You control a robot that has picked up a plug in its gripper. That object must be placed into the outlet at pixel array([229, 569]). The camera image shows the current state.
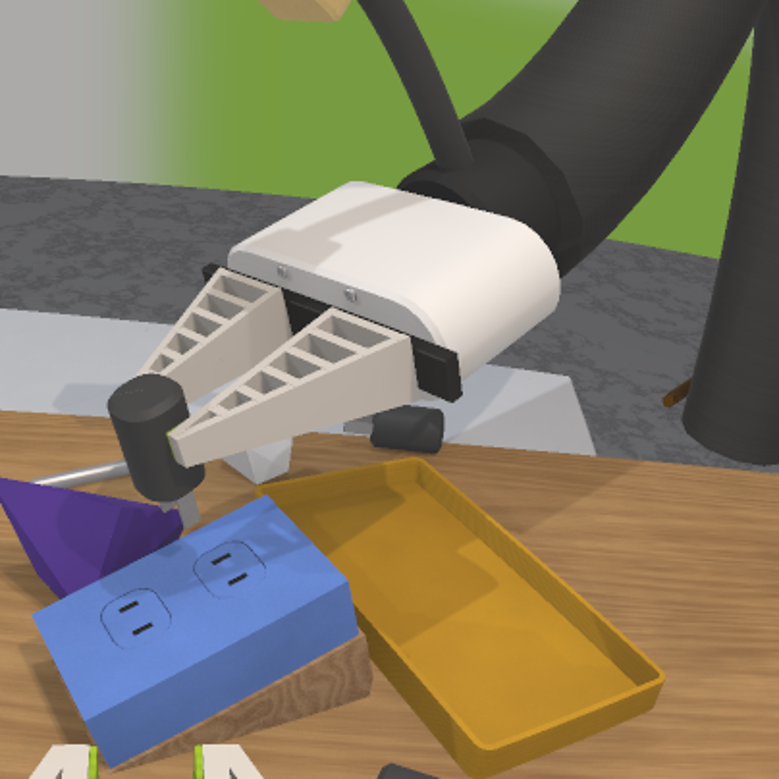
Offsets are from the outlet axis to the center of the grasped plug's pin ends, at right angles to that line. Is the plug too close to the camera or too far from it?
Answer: Too far
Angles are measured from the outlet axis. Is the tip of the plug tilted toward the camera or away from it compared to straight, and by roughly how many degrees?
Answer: Away from the camera, 2°
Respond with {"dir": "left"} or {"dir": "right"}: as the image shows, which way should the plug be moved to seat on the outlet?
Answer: {"dir": "right"}
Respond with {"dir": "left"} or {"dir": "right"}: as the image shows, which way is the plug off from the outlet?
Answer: {"dir": "left"}
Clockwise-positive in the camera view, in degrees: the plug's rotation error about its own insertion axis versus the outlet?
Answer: -12°
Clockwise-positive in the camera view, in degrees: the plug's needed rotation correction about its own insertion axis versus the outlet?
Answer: 12°
